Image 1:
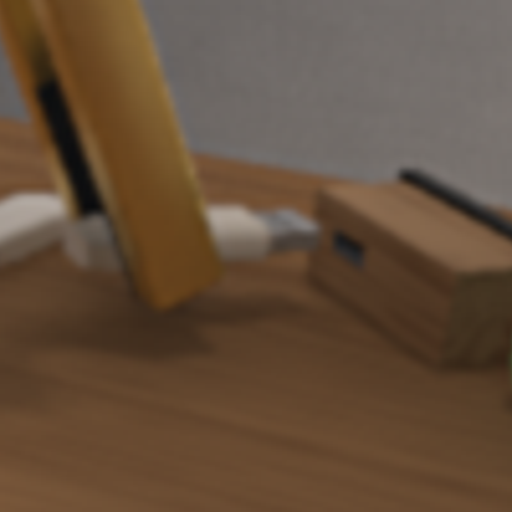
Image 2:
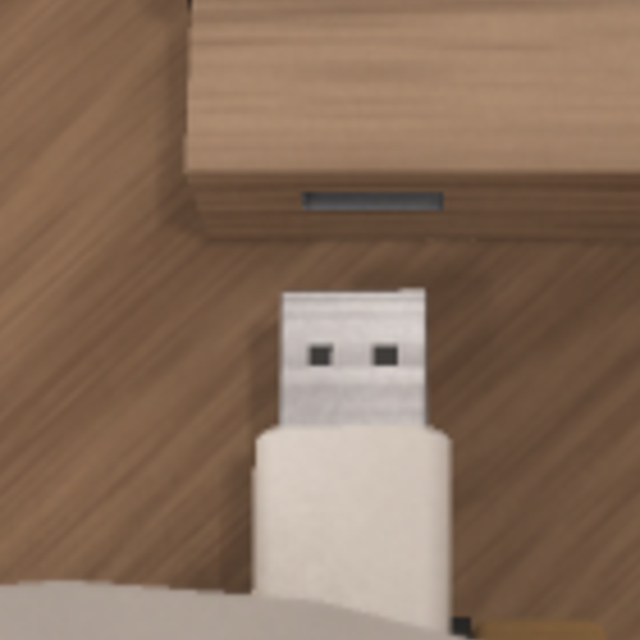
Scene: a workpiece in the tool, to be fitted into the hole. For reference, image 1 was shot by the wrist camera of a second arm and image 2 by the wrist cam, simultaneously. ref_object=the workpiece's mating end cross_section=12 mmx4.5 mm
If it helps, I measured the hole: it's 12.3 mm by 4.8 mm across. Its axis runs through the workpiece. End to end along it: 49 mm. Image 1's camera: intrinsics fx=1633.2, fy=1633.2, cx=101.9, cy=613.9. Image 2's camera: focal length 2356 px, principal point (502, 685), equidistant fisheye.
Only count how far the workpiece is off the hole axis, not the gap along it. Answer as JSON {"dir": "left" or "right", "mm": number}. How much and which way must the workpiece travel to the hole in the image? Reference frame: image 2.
{"dir": "right", "mm": 1.3}

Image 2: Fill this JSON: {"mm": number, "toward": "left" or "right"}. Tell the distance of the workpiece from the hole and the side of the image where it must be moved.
{"mm": 1.3, "toward": "right"}

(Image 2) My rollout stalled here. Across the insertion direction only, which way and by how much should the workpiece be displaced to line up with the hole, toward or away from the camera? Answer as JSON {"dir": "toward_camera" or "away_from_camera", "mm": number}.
{"dir": "away_from_camera", "mm": 4.0}
